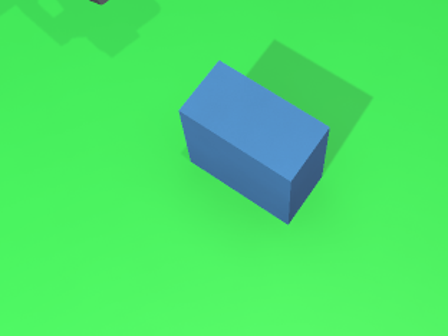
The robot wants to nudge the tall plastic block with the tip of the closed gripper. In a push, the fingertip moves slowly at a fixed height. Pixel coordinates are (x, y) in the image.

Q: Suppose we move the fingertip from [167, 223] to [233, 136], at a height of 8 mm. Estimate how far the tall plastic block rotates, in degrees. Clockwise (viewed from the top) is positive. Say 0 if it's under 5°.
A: 57
